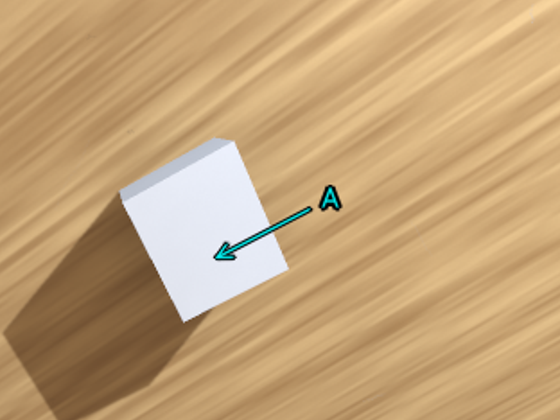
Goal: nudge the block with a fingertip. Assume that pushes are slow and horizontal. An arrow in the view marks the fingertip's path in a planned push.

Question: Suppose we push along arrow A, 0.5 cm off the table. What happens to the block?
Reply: It slides, and turns clockwise by about 45° (seen from above).

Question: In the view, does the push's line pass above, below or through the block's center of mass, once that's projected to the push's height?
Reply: Below it

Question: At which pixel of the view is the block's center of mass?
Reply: (199, 227)

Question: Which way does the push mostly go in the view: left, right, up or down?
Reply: left

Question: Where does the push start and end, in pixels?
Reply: From (309, 209) to (217, 257)
